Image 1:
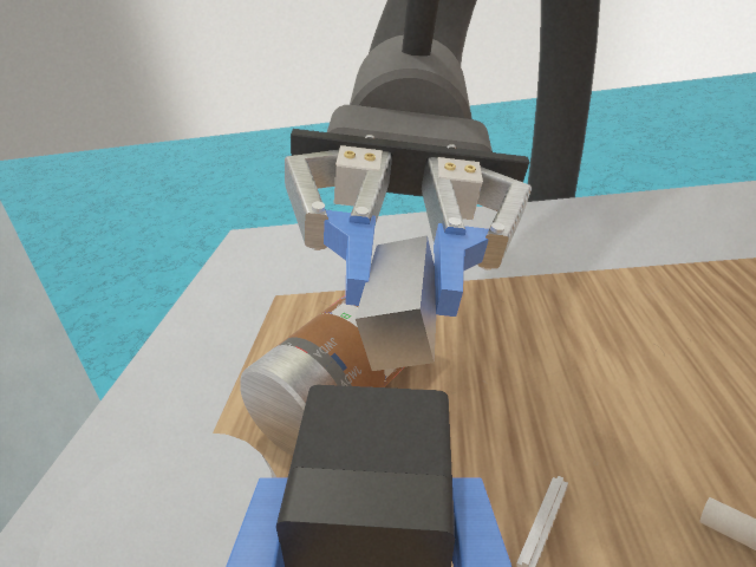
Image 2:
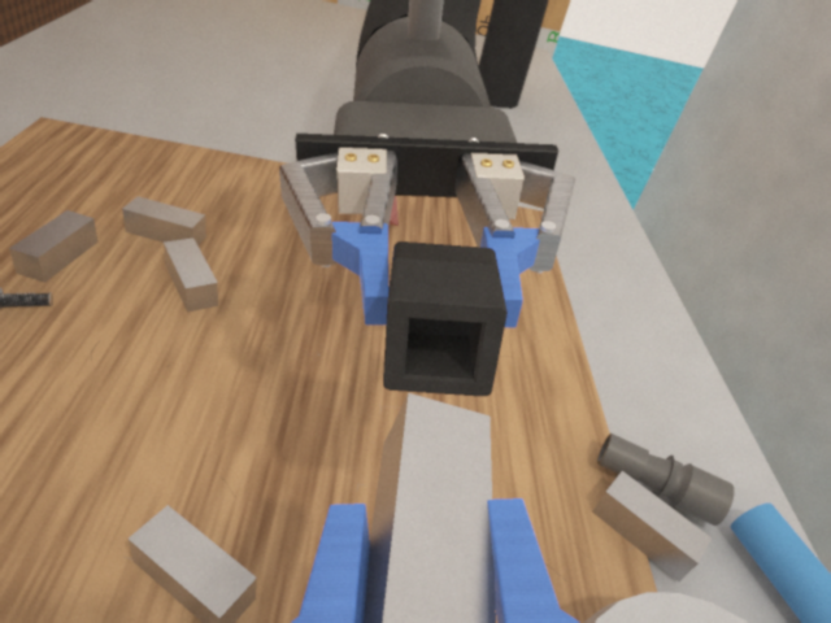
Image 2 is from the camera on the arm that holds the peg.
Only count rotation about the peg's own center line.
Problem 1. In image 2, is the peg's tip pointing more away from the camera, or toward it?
Away
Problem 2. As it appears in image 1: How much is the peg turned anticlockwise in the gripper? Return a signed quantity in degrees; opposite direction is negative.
21.0
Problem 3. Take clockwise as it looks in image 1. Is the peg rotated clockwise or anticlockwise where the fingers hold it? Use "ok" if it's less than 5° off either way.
Anticlockwise
